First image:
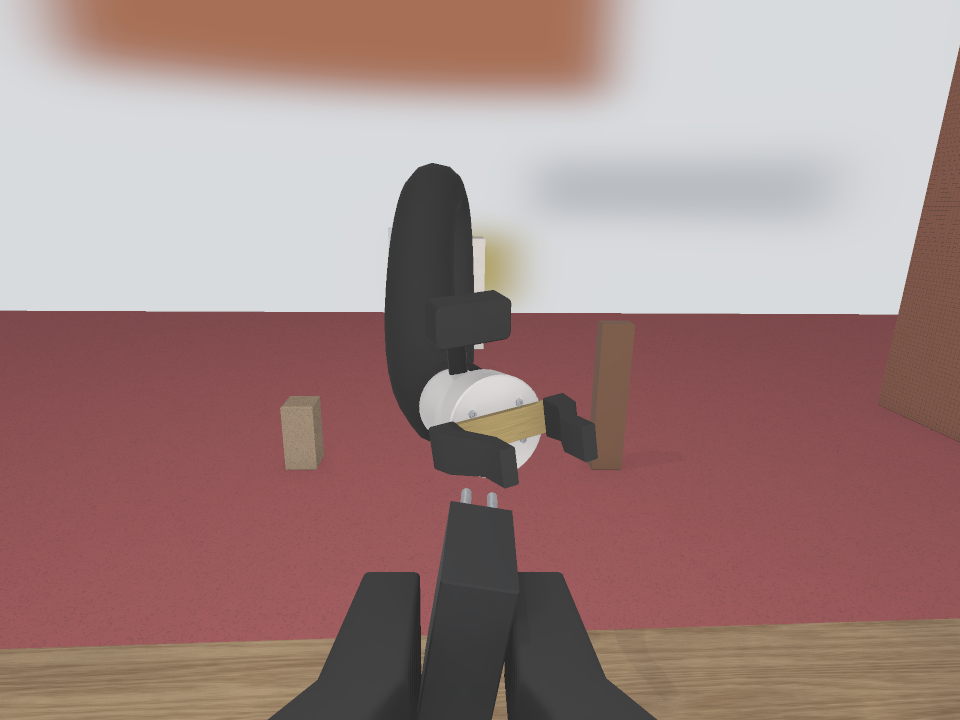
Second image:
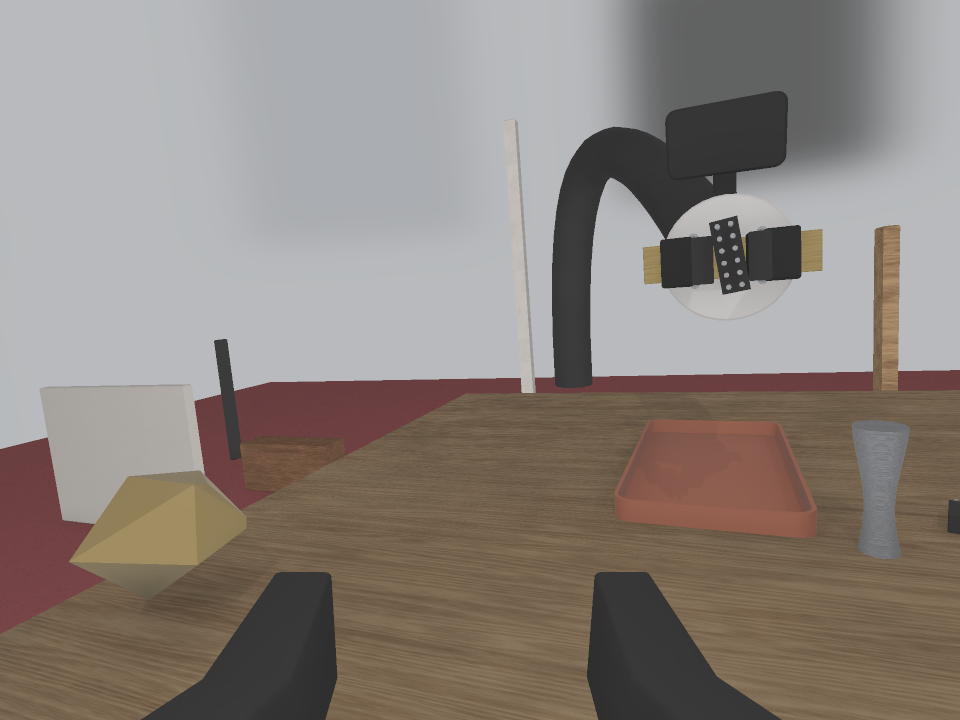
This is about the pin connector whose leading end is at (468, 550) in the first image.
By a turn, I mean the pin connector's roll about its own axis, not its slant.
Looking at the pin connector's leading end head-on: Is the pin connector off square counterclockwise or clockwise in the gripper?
Counterclockwise

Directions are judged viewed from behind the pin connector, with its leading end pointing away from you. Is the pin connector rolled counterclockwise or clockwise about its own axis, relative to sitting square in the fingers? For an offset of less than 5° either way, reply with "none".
Clockwise

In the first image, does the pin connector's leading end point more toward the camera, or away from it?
Away

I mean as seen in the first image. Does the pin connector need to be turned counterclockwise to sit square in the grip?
Yes

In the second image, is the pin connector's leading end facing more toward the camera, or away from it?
Toward

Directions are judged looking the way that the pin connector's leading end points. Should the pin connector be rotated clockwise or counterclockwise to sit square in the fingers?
Counterclockwise
